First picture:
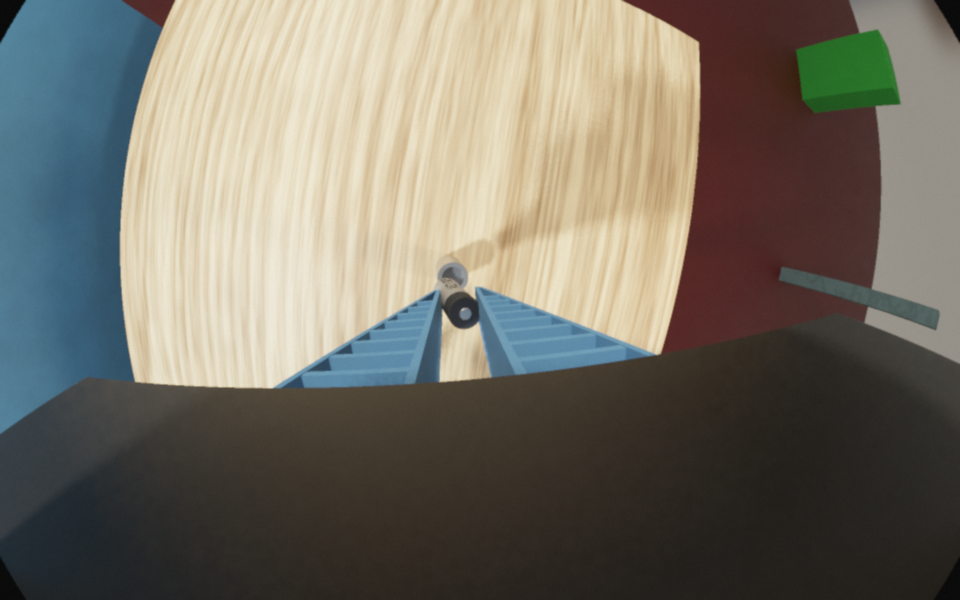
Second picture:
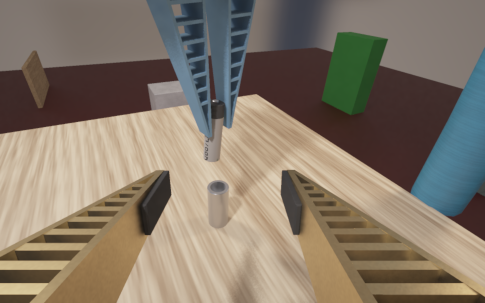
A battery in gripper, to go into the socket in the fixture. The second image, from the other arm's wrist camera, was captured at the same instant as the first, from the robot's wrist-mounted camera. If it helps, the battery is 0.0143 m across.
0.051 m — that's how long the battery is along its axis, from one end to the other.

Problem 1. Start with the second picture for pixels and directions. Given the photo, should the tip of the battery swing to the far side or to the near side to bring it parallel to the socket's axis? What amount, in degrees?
far side, 3°

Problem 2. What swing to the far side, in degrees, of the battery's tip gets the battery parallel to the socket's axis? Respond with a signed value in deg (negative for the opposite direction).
3

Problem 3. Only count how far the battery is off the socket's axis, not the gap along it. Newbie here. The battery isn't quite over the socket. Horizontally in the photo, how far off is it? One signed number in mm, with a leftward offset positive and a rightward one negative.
+5 mm

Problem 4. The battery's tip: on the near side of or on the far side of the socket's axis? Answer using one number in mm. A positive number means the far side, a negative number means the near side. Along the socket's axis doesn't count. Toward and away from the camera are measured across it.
-4

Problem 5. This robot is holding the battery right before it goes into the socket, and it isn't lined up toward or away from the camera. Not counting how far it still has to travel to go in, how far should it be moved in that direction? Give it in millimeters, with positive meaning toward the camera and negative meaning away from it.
-4 mm

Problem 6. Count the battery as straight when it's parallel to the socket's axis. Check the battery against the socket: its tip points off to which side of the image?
Left

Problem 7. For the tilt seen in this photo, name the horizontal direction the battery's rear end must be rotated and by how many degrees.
Left, 5°
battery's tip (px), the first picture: (446, 290)
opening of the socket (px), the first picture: (453, 277)
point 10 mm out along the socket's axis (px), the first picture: (454, 280)
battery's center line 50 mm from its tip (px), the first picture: (465, 313)
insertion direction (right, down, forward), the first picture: [-0.16, -0.23, 0.96]
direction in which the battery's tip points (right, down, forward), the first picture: [-0.25, -0.22, 0.94]
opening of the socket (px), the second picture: (218, 186)
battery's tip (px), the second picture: (211, 158)
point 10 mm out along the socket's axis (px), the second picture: (218, 178)
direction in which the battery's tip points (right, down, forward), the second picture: [-0.11, 0.87, 0.48]
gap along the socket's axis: 37 mm
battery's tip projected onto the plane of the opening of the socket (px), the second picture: (212, 190)
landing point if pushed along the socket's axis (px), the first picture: (442, 279)

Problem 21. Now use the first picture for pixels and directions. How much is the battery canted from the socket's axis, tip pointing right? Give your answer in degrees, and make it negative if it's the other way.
-6
